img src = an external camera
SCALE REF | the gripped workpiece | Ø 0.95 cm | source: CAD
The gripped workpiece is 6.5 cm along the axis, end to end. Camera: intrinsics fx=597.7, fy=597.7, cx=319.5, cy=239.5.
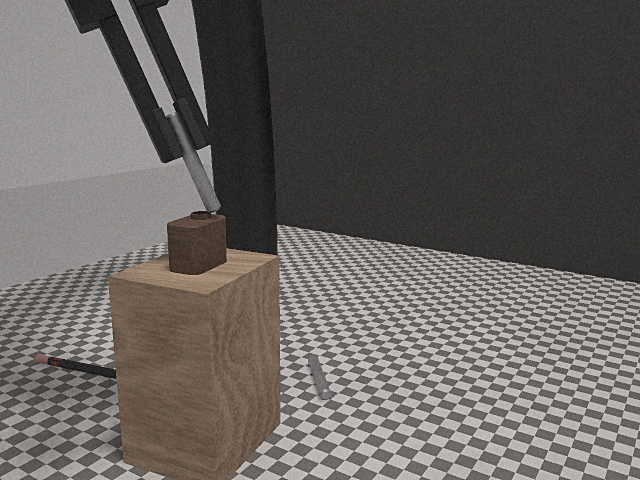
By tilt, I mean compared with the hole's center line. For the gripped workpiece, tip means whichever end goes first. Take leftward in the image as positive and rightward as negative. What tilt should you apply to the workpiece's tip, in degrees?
22°
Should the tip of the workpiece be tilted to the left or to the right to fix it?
The tip should be tilted to the left.
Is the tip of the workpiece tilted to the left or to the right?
The tip is tilted to the right.
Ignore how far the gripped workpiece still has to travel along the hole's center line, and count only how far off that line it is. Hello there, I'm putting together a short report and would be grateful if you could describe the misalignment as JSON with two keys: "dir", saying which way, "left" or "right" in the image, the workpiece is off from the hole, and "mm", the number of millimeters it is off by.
{"dir": "right", "mm": 8.9}
